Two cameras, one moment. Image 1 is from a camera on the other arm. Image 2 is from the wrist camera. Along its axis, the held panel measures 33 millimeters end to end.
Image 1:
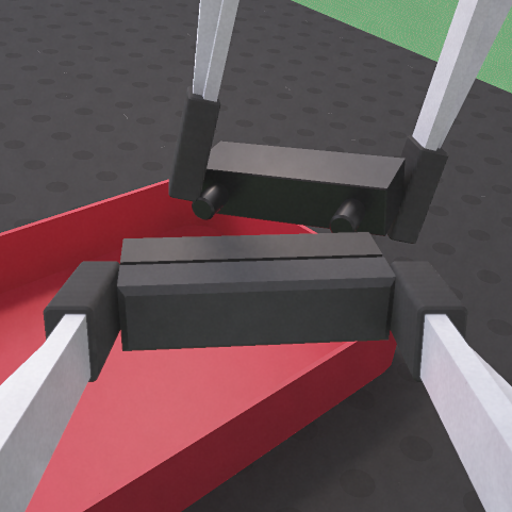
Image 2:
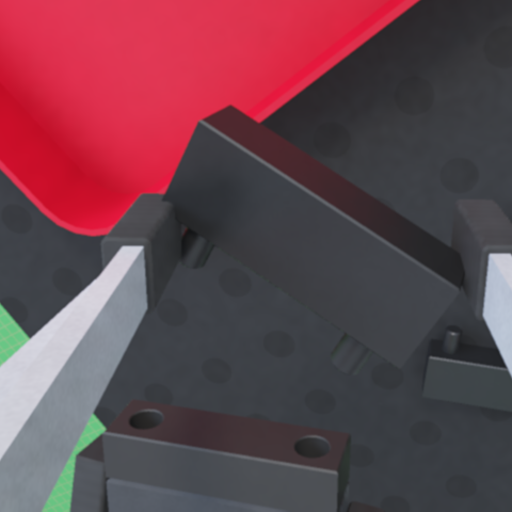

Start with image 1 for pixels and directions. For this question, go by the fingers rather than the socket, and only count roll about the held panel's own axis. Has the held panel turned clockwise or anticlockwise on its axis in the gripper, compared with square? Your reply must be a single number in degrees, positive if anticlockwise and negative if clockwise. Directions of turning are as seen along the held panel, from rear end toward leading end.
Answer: -20

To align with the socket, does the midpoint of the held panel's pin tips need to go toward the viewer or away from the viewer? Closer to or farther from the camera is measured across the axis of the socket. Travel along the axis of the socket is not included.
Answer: toward

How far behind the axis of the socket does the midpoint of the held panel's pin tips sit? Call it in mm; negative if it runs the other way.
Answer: 3.9

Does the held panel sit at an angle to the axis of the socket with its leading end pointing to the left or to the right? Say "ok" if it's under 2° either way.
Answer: left

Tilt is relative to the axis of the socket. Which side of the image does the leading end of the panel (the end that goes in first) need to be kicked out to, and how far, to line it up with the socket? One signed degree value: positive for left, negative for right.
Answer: -29°

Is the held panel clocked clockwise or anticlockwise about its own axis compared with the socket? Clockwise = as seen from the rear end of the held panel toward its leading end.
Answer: clockwise
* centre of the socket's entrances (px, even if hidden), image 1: (247, 264)
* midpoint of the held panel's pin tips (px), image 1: (269, 218)
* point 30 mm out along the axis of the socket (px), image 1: (236, 214)
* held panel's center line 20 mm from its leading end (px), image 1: (294, 188)
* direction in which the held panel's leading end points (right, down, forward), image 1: [-0.38, 0.51, -0.77]
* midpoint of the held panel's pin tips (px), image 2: (265, 311)
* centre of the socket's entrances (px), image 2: (226, 432)
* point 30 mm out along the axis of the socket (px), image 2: (224, 312)
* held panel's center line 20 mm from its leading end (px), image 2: (308, 241)
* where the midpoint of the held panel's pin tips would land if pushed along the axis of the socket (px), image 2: (266, 434)
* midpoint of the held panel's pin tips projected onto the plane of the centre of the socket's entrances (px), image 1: (285, 269)

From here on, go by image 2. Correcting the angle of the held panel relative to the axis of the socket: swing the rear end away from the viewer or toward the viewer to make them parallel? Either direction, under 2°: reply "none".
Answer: away

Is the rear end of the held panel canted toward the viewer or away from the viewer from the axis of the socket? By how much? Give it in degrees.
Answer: 16° toward
